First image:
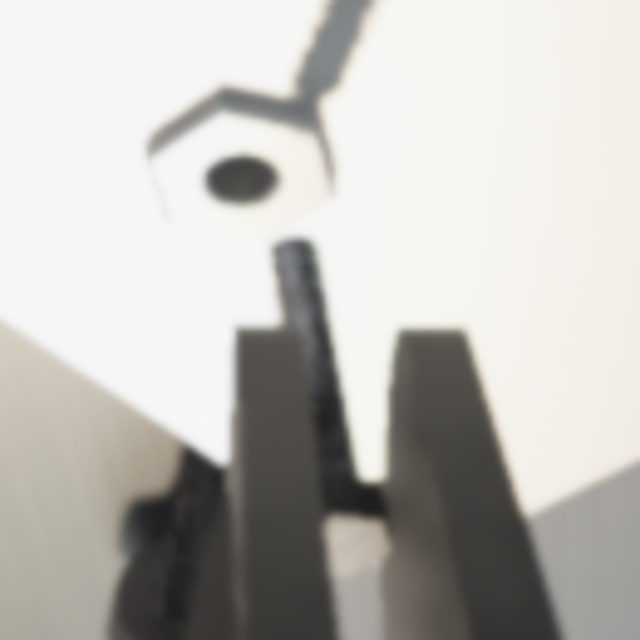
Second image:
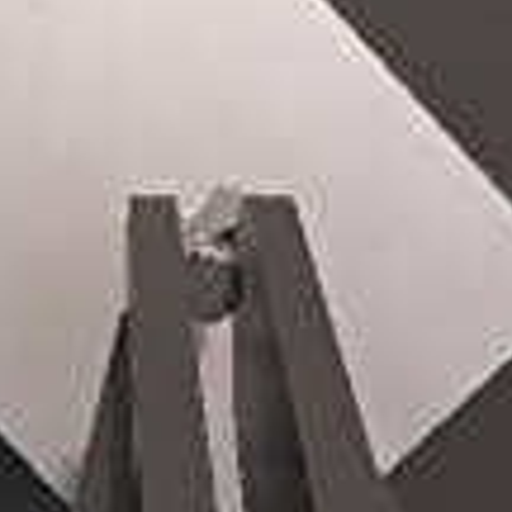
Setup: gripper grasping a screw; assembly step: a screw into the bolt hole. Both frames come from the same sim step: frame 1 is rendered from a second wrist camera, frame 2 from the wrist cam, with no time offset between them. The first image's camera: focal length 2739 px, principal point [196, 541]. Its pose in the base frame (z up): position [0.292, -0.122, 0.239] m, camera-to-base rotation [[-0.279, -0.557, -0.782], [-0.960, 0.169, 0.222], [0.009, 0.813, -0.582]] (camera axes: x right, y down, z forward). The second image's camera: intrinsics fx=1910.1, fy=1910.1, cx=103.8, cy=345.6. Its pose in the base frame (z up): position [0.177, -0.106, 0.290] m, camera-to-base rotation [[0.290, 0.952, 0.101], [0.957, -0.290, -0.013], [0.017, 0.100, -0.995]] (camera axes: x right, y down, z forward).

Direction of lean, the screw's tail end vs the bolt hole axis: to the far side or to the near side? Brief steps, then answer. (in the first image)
Tip at [292, 251]
10 mm back along its center line: [317, 394]
If it were straight, that would be at [298, 402]
The difference has a component of 6.9 px to the near side
At about 12.61 px/mm, that's 6.9 / 12.61 = 0.5 mm
Its tail end leans asin(0.5 / 10) = 3° that way, so its tip points to the far side
=> near side

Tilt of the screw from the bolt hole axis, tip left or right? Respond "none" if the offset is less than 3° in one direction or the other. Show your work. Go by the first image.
Tip at [292, 251]
10 mm back along its center line: [317, 394]
If it were straight, that would be at [298, 402]
The difference has a component of 18.8 px right
At about 20.23 px/mm, that's 18.8 / 20.23 = 0.9 mm
Its tail end leans asin(0.9 / 10) = 5° that way, so its tip points left
=> left
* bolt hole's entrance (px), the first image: [241, 181]
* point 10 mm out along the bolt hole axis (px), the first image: [245, 326]
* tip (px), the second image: [211, 254]
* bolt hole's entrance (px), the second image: [239, 250]
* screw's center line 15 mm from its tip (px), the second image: [207, 278]
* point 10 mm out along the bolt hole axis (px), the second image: [251, 257]
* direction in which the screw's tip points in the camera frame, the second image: [0.07, -0.16, 0.98]
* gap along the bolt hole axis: 5.0 mm
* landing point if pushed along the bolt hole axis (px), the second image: [207, 251]
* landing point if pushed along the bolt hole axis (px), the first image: [290, 180]
